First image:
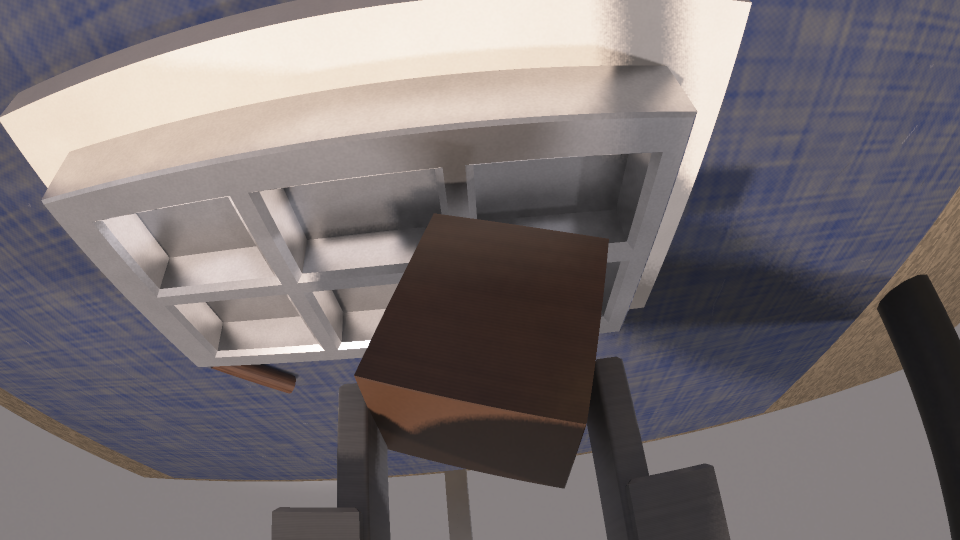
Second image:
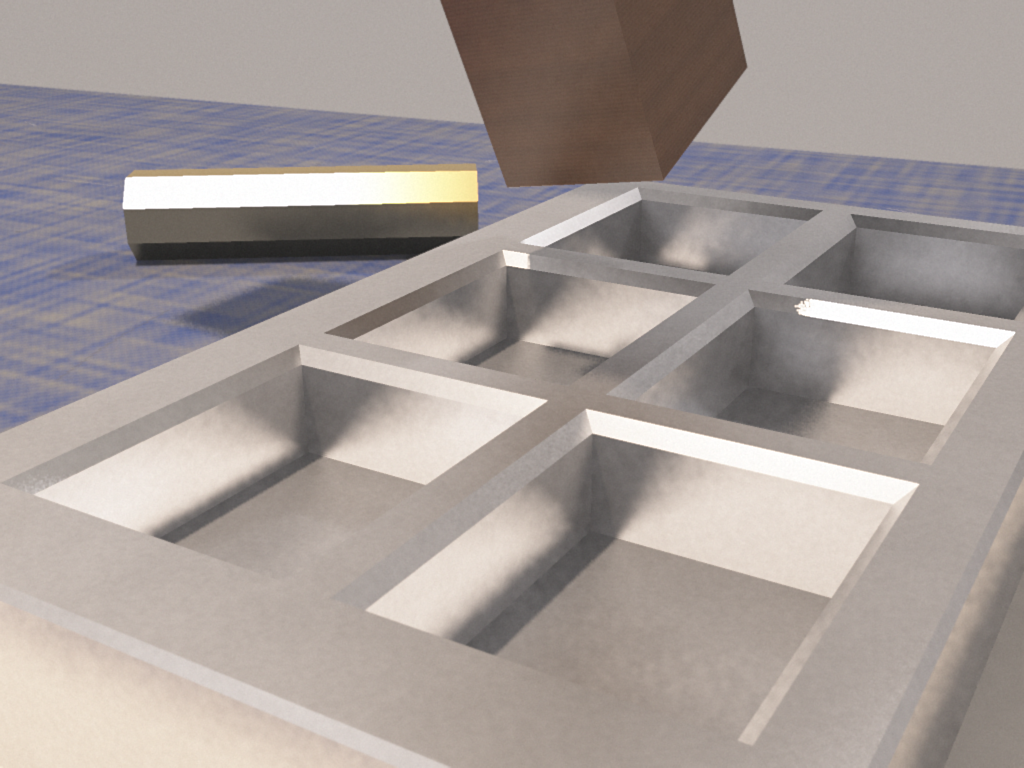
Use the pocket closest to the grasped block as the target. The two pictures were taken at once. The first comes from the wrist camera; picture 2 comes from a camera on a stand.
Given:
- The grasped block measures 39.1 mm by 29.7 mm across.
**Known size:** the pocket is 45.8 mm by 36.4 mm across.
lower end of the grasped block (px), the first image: [518, 272]
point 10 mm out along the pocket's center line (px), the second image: [679, 173]
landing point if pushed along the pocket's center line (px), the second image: [626, 242]
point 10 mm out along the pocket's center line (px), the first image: [568, 241]
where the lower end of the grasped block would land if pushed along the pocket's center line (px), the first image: [507, 209]
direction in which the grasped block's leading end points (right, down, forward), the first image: [0.24, -0.69, 0.68]
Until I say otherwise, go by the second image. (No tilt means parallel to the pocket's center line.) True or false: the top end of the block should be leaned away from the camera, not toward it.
True
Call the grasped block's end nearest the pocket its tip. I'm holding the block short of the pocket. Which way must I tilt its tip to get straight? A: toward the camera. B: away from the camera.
A
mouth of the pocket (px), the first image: [561, 212]
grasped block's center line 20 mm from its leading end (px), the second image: [598, 18]
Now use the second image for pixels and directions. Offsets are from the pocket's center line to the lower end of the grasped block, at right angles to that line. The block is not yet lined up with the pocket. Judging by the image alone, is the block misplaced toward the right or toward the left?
Toward the left
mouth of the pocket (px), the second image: [677, 225]
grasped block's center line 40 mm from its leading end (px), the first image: [475, 420]
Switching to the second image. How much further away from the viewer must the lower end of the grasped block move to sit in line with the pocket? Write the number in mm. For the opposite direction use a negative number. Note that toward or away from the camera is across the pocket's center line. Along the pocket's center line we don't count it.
+12
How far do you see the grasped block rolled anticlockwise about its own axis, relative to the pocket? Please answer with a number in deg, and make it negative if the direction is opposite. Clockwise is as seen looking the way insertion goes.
0
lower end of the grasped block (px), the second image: [630, 127]
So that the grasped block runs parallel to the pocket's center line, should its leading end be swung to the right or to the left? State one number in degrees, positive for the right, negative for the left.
-16
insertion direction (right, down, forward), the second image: [0.01, 0.93, 0.38]
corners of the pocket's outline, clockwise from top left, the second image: [533, 241], [642, 190], [810, 211], [721, 270]
